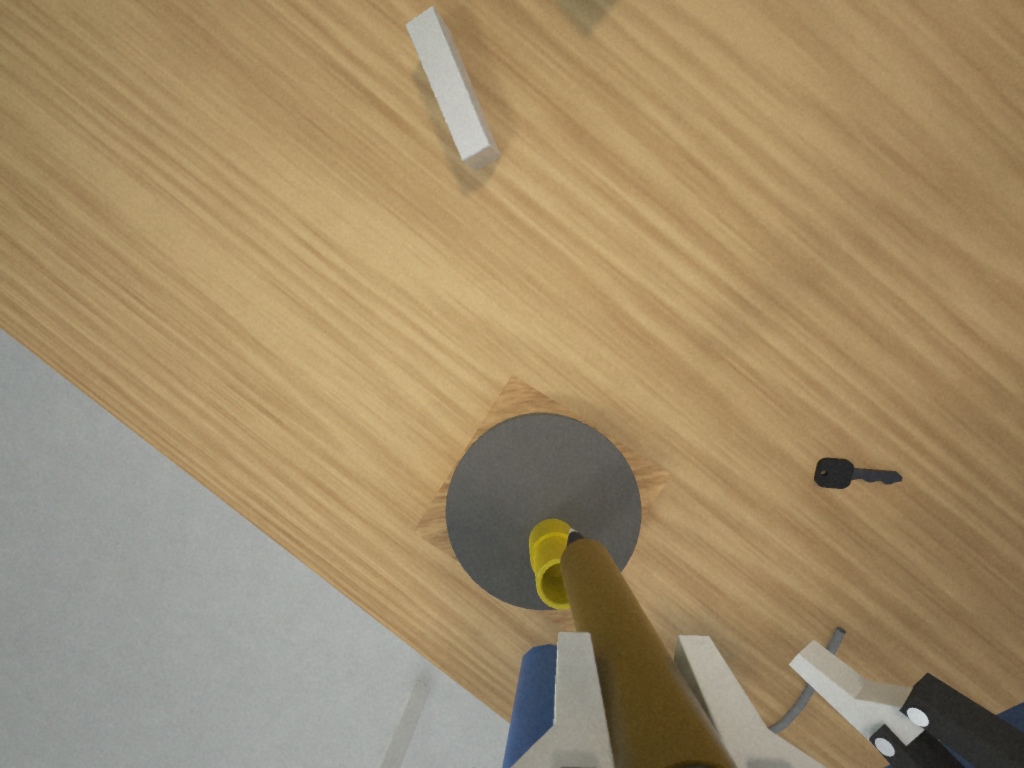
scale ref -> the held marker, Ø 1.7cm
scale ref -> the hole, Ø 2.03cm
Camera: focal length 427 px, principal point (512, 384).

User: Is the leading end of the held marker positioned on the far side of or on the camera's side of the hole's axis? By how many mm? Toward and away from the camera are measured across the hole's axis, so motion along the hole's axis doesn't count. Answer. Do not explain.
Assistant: Camera's side, 37.1 mm
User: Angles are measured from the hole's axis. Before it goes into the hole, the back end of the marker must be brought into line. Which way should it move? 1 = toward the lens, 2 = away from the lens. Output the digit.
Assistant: 2
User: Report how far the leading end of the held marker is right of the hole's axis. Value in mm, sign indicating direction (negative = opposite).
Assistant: 10.7
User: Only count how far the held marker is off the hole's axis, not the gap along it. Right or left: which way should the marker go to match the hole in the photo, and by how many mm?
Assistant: Left, 10.7 mm
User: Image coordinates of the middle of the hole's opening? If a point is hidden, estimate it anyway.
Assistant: (561, 584)
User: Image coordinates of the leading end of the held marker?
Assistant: (571, 530)
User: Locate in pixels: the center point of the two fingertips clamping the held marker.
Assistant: (630, 664)
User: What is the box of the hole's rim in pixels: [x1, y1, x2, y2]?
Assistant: [541, 563, 582, 604]
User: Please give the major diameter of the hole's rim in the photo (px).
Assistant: 41 px
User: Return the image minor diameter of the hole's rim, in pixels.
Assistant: 41 px
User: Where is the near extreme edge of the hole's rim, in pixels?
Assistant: (556, 564)
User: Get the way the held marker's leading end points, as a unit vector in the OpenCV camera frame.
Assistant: [0.01, 0.04, 1.00]
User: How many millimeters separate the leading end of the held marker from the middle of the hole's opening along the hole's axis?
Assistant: 35.2 mm
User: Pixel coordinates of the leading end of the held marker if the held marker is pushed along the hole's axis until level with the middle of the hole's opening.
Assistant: (562, 506)
